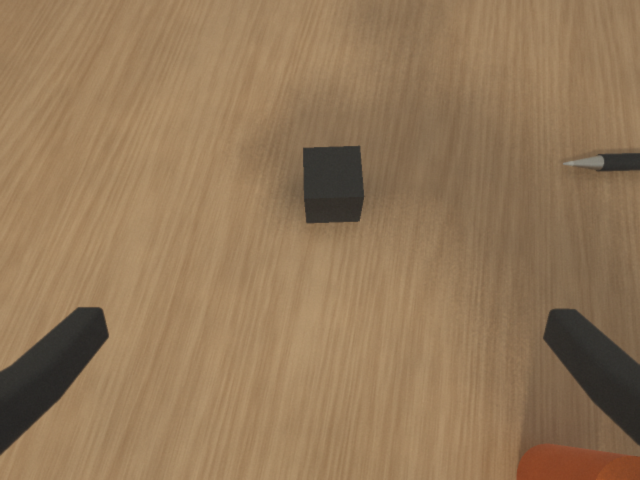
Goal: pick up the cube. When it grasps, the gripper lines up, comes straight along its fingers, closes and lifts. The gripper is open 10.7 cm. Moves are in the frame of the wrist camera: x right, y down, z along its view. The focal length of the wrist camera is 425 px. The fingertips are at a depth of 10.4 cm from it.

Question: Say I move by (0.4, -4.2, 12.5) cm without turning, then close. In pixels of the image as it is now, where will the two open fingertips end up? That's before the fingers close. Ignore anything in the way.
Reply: (230, 199) and (429, 199)

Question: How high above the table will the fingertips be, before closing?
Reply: 2.8 cm

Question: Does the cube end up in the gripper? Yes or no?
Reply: Yes

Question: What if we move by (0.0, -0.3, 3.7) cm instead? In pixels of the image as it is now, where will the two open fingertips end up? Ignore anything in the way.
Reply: (162, 292) and (485, 293)

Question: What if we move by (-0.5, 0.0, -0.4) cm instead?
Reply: (78, 326) and (534, 328)
